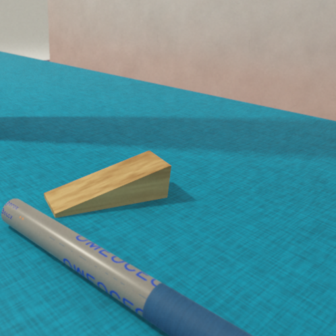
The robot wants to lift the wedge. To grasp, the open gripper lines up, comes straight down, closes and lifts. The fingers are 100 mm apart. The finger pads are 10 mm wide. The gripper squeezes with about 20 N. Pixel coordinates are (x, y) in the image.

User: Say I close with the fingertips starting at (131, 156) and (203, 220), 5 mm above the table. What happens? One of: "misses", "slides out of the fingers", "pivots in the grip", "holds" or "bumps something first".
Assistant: holds
